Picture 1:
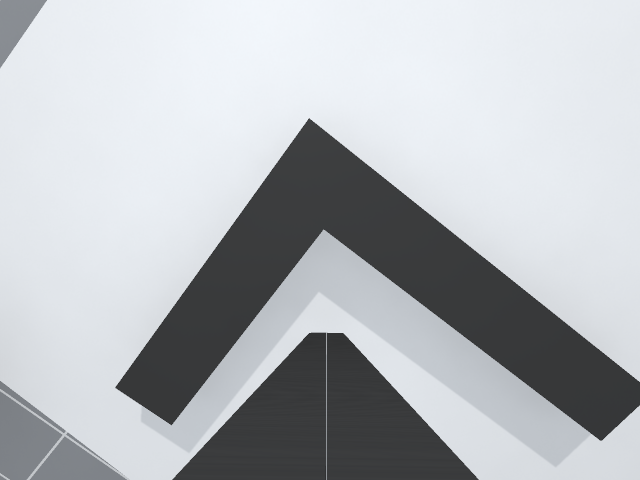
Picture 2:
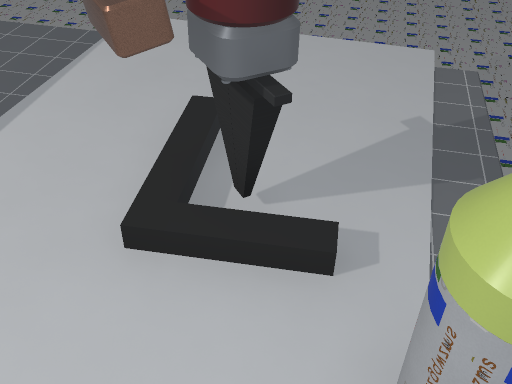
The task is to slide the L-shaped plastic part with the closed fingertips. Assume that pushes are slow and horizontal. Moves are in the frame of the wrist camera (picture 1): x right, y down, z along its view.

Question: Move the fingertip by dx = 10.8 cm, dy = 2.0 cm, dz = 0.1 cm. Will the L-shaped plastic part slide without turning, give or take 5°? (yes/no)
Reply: no

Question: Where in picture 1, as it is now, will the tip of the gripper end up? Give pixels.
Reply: (597, 387)

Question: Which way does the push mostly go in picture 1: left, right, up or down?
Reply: right

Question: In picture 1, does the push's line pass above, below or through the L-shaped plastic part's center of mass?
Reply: Below it
